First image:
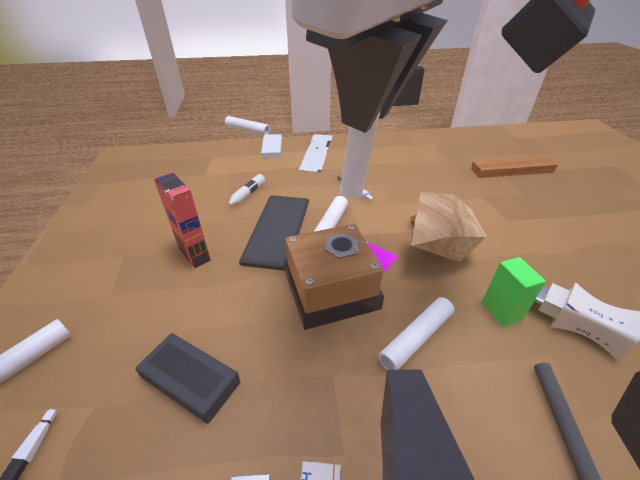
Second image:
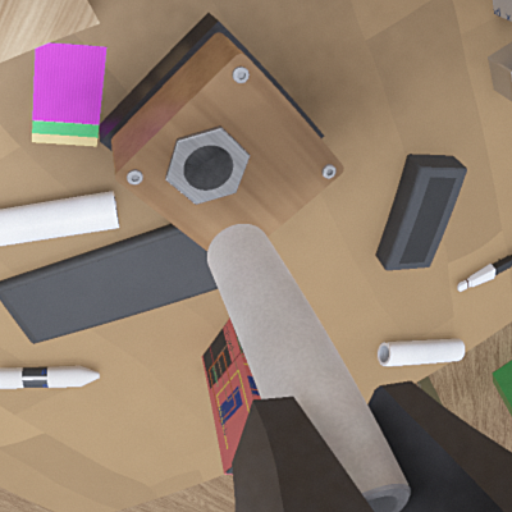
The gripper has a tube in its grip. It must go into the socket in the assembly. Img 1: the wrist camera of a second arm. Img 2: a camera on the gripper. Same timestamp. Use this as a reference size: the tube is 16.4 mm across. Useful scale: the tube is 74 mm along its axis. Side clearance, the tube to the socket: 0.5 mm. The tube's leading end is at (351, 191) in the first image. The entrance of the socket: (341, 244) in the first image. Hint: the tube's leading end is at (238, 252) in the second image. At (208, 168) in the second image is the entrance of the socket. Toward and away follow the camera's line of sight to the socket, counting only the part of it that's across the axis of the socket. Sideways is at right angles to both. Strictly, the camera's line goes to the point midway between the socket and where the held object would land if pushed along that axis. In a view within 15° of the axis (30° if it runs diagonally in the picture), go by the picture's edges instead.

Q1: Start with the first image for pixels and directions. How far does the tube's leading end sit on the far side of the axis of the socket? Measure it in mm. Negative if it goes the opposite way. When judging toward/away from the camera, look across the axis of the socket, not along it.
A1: 1.2

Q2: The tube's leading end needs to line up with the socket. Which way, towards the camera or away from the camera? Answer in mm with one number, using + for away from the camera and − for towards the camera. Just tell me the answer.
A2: -1.2

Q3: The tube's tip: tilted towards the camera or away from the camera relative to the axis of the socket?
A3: Away

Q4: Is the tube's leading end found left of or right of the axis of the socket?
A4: Right

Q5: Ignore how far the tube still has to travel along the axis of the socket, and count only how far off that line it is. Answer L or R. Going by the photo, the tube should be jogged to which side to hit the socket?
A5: L

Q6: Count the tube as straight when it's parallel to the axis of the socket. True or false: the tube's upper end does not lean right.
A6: false

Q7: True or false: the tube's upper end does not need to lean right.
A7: true
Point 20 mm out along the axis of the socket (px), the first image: (342, 224)
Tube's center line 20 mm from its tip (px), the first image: (355, 167)
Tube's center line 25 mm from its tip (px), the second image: (270, 314)
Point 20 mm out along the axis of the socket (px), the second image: (222, 200)
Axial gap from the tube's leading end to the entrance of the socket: 50.2 mm
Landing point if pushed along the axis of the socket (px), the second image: (200, 158)
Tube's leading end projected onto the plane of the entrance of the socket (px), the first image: (347, 243)

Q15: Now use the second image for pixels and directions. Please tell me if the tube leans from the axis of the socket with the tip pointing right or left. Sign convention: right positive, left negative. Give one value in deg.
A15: -4.3

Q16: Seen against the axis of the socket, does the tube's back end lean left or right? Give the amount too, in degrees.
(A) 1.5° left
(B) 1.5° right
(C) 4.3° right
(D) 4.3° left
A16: C
